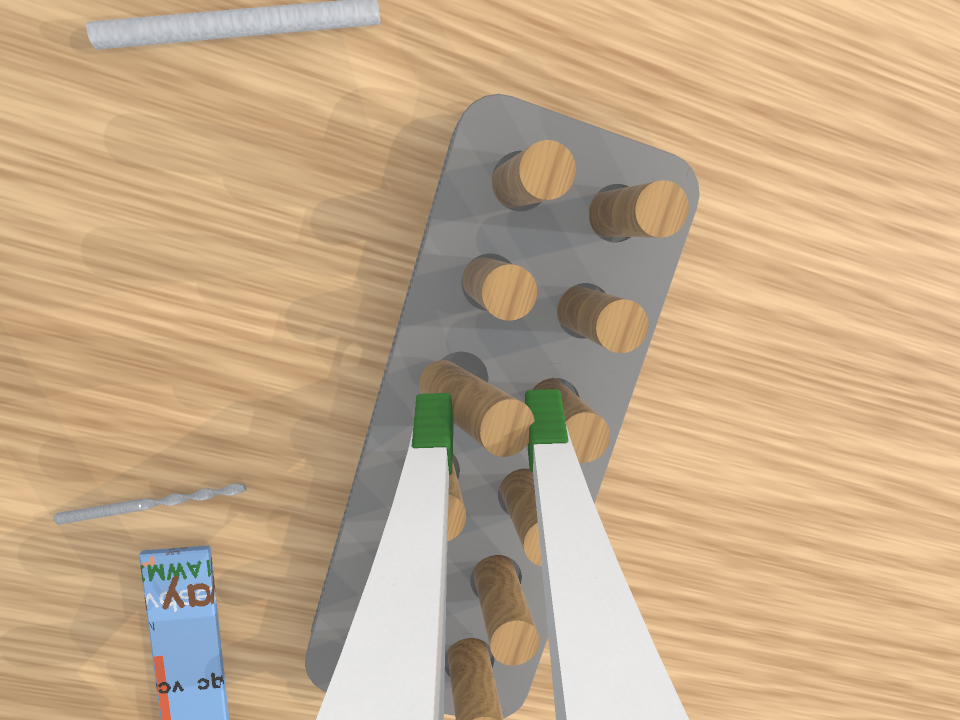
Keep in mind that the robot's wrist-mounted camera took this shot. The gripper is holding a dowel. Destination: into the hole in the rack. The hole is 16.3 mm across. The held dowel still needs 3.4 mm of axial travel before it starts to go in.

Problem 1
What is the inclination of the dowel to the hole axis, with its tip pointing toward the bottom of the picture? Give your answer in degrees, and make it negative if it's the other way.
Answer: -1
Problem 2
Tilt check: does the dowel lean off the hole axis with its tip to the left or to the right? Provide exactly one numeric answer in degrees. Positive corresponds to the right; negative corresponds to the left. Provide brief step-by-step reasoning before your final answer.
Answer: Tip at (441, 382)
30 mm back along its center line: (481, 410)
If it were straight, that would be at (450, 411)
The difference has a component of 31.7 px to the right
At about 4.14 px/mm, that's 31.7 / 4.14 = 7.7 mm
Its rear end leans asin(7.7 / 30) = 15° that way, so its tip points to the left
Answer: -15
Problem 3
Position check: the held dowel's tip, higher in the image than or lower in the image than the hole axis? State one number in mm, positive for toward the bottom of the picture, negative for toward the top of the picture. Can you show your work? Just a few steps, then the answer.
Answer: Tip at (441, 382), hole at (460, 379)
Gap along the axis ≈ 3.4 mm
Pushed straight in, it lands at (440, 380)
Its miss has a component of 0.5 px toward the bottom of the picture
Scale that way ≈ 3.36 px/mm
Offset = 0.5 / 3.36 = 0.1 mm
Answer: 0.1
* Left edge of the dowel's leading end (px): (419, 385)
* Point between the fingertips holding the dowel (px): (488, 406)
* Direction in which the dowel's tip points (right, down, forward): [-0.38, -0.19, 0.91]
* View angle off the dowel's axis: 23°
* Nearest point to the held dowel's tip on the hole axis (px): (461, 381)
